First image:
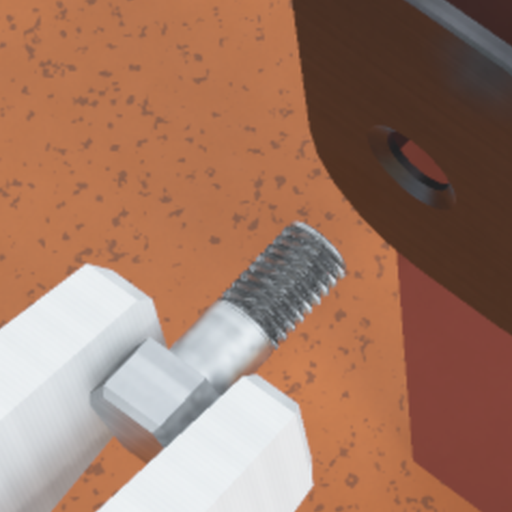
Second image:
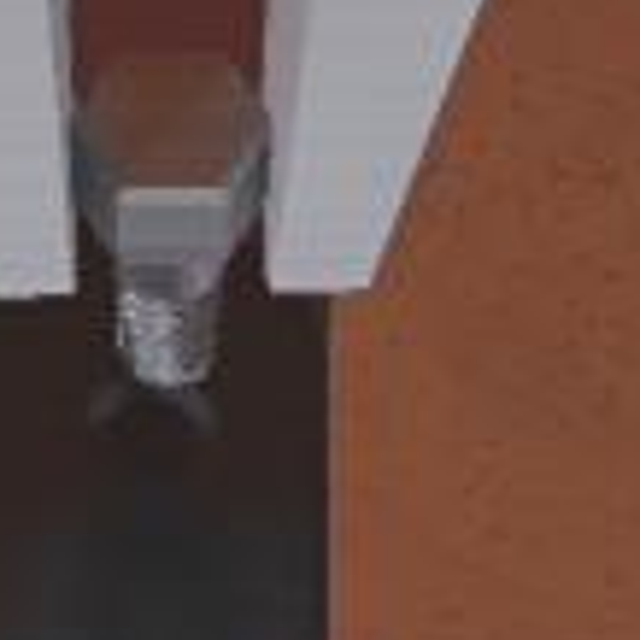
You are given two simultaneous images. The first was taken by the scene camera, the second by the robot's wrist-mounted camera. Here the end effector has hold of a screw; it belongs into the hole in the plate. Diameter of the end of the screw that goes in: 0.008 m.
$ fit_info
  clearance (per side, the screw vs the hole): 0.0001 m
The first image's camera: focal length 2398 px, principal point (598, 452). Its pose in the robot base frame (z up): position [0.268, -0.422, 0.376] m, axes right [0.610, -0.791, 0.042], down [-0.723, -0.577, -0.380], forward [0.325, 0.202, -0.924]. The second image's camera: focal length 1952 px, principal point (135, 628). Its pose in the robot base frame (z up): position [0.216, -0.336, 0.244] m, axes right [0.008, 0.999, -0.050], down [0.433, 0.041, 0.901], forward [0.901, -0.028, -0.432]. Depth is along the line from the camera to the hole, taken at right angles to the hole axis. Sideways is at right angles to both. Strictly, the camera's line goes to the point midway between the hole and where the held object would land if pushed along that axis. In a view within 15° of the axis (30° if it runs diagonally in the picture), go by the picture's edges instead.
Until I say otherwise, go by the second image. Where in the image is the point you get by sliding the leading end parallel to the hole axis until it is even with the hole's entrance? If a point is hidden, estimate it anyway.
(166, 431)

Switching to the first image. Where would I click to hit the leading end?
(319, 247)

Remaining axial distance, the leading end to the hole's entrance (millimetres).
13 mm

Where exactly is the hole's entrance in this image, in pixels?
(411, 168)

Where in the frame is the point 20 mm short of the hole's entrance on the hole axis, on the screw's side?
(284, 304)

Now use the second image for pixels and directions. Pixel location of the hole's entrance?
(149, 431)

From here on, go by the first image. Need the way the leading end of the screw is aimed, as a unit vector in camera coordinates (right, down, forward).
[0.61, -0.71, 0.35]

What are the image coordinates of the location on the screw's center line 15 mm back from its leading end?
(221, 351)

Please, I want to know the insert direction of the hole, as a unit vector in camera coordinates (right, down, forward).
[0.61, -0.72, 0.33]

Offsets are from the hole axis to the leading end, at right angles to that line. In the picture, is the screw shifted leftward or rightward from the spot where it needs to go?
It's shifted leftward.

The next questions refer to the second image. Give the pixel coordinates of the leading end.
(168, 345)

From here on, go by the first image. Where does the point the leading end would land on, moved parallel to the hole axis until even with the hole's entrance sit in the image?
(400, 160)

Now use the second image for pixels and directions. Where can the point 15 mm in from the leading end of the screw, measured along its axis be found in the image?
(169, 231)

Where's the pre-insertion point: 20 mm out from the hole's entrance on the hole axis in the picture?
(149, 292)

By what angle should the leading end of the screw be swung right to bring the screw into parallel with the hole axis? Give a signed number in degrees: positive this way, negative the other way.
0
